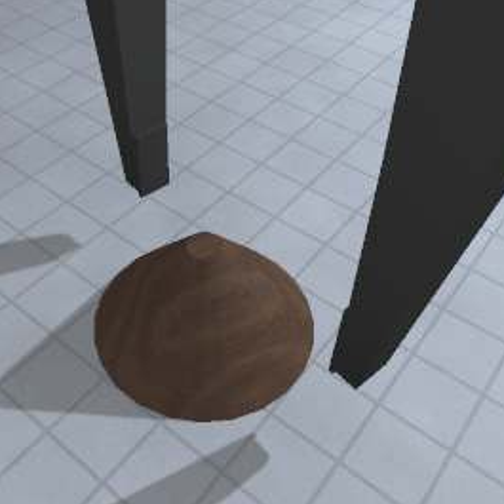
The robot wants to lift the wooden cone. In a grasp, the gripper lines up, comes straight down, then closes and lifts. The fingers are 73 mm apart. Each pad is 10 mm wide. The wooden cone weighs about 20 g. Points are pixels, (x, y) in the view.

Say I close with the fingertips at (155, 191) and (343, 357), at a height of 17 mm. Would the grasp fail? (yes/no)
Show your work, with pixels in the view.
Way in: clear.
The fingers overlap it by 12 mm from their tips.
They meet a corner or a slope.
That's too steep for friction to hold.
Answer: yes
